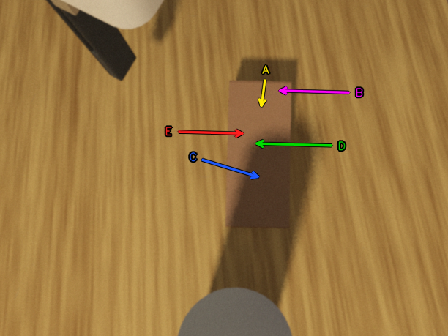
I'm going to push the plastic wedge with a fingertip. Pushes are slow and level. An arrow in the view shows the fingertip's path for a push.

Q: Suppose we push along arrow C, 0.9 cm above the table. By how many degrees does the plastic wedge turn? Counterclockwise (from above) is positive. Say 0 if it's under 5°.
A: 35
